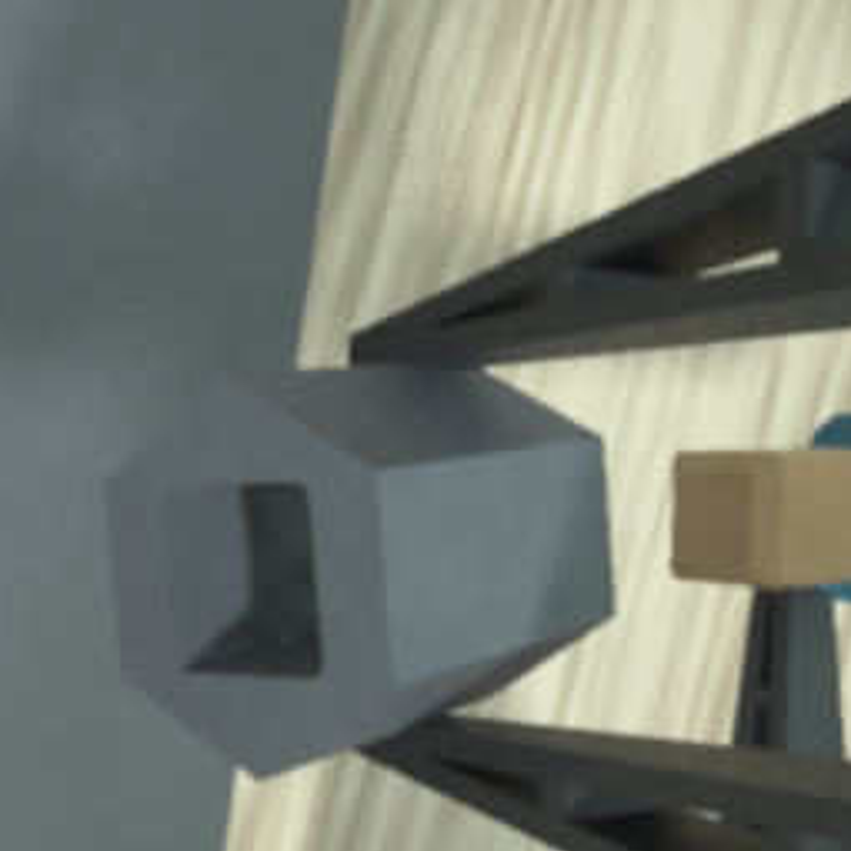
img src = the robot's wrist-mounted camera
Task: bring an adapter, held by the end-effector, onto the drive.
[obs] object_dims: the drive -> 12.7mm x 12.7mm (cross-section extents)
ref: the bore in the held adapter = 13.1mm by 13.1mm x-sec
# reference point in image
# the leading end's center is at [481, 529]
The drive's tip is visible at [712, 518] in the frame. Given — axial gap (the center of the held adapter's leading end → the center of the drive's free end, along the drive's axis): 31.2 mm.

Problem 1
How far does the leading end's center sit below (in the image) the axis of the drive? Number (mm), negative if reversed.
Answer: 0.0

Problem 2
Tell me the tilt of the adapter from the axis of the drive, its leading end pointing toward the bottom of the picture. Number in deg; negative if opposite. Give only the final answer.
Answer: -5

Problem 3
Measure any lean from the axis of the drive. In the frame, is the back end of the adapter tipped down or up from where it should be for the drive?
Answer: down

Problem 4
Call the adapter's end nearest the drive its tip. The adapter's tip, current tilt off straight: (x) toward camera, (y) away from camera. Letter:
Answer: y

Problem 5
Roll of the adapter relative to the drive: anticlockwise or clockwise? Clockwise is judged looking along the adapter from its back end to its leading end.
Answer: Anticlockwise
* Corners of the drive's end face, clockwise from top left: [669, 461], [761, 464], [757, 578], [666, 569]
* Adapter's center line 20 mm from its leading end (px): [334, 560]
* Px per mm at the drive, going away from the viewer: 8.7
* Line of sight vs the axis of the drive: 37°
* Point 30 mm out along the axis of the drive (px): [491, 528]
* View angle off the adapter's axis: 33°
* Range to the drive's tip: 16.3 cm
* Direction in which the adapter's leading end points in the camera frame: [0.59, -0.12, 0.80]
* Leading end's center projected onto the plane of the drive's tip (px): [712, 518]
